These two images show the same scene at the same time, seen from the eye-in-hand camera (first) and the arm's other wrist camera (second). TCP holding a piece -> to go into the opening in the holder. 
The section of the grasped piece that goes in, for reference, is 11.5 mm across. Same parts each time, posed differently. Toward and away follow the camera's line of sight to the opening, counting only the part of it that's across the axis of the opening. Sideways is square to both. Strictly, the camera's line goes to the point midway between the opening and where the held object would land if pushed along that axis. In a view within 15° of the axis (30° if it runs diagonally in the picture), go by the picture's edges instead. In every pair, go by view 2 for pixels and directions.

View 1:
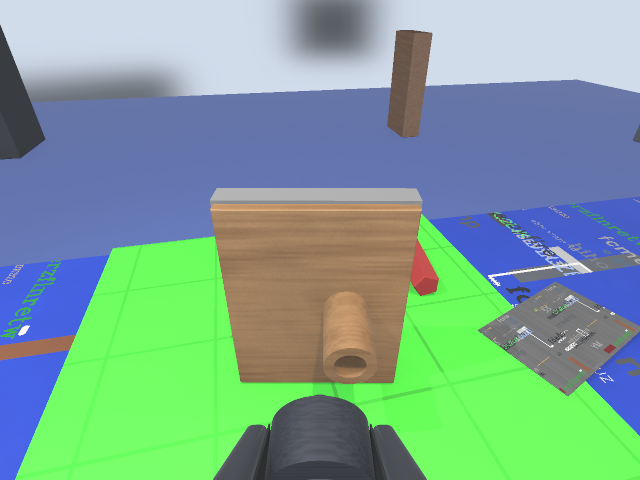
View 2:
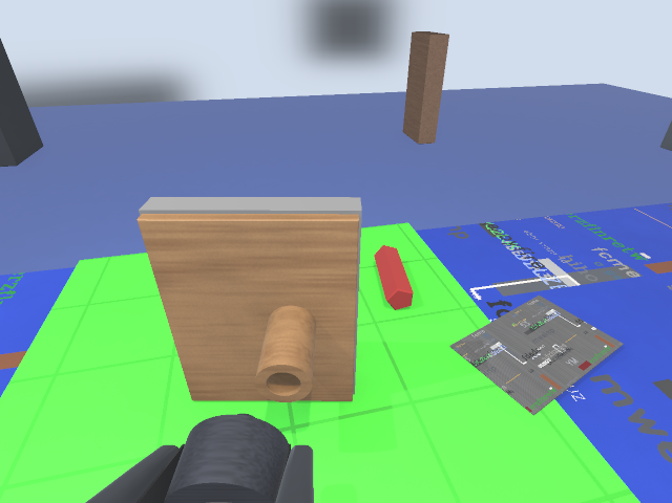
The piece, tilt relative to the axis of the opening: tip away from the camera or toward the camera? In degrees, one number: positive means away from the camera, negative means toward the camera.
2.5

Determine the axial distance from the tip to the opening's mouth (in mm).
14.3 mm

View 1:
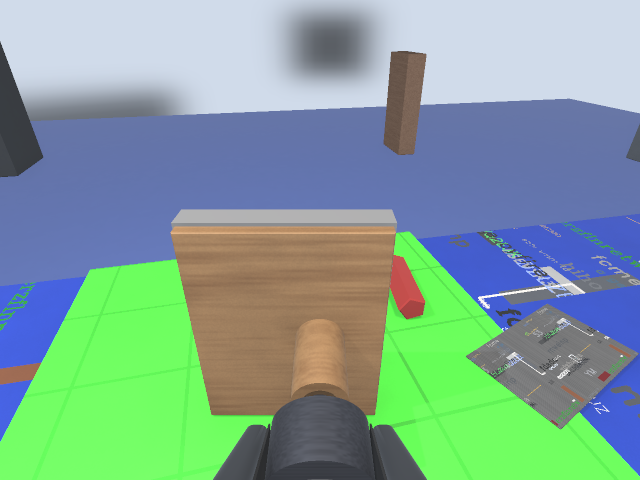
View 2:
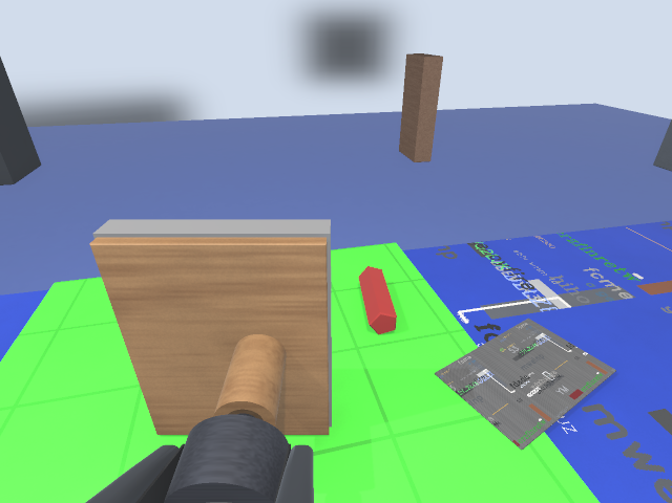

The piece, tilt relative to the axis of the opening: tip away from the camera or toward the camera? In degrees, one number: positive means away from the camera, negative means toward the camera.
0.0

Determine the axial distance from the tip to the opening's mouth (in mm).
0.2 mm

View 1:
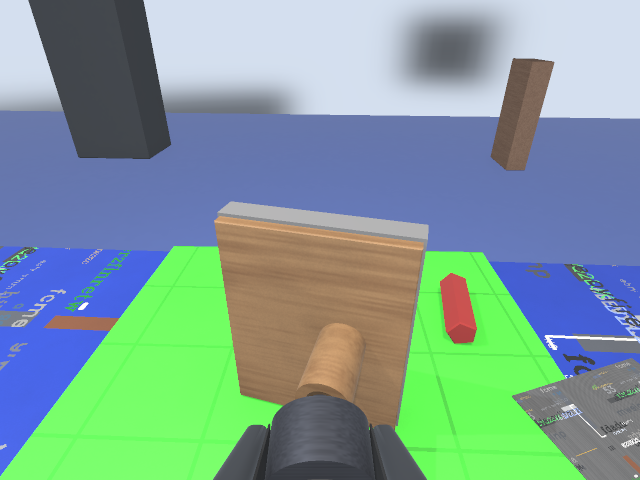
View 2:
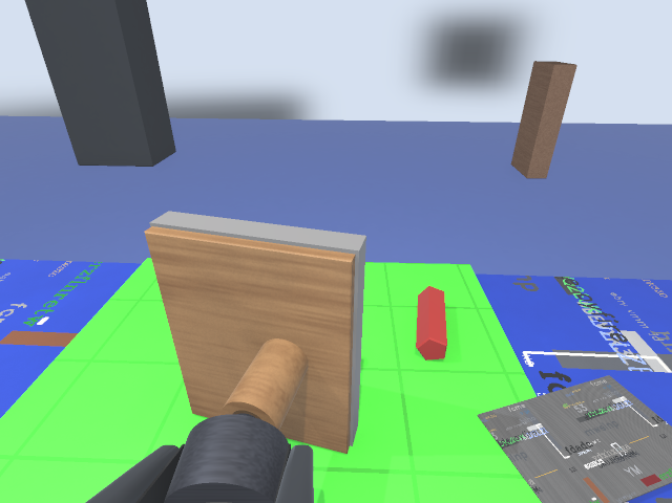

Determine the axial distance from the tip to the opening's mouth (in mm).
1.7 mm
